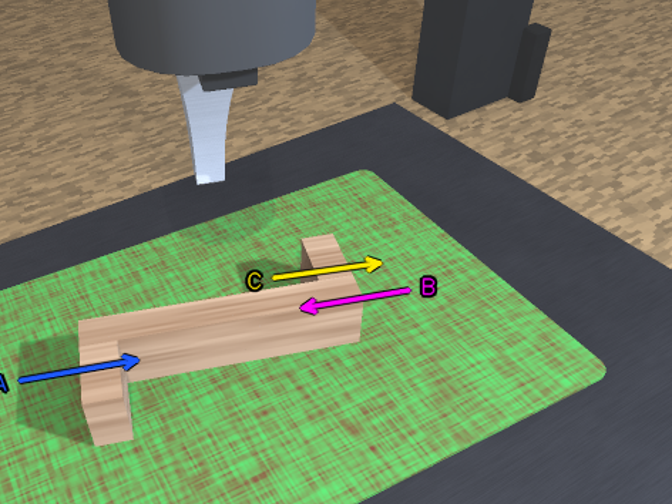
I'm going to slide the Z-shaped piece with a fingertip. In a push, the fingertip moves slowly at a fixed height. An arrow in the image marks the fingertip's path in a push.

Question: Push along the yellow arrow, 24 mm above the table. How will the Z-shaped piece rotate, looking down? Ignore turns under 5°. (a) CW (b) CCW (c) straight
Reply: a
